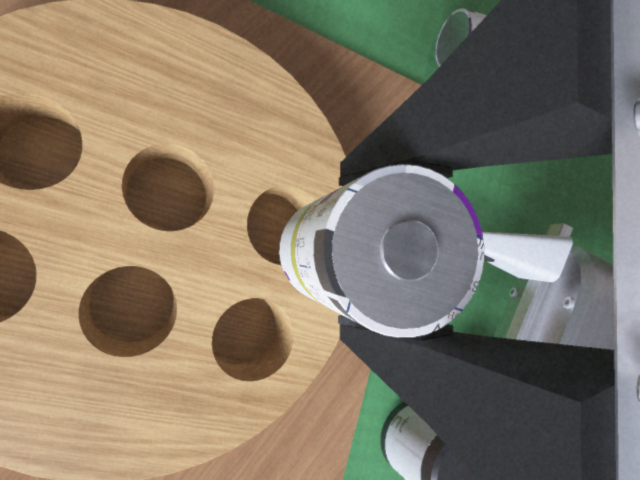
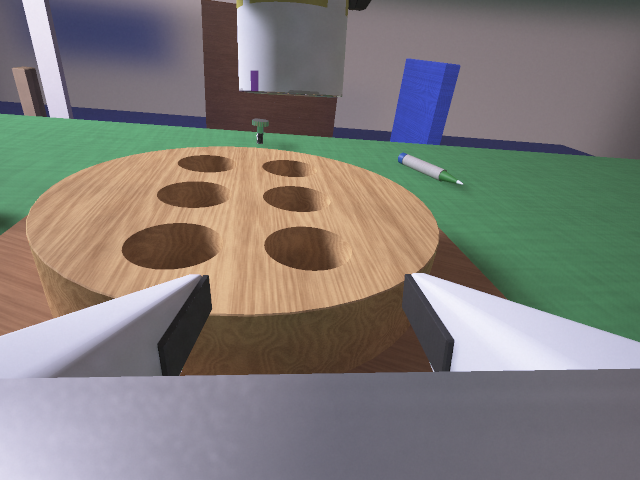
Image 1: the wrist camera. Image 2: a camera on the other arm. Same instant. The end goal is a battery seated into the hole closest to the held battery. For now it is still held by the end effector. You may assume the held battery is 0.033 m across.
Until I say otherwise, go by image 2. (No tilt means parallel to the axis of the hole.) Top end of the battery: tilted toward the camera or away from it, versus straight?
Away
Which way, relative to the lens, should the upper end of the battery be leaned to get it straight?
Toward the lens
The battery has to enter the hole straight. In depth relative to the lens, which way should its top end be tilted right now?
Toward the lens
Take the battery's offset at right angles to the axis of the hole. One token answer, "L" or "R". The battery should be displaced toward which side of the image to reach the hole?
R
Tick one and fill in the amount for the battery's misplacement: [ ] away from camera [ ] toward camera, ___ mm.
Toward camera, 2.5 mm
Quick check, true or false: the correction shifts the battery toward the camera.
False
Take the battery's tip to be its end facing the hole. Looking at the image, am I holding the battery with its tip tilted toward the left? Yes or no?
No
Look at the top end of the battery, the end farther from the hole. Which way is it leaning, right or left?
Left
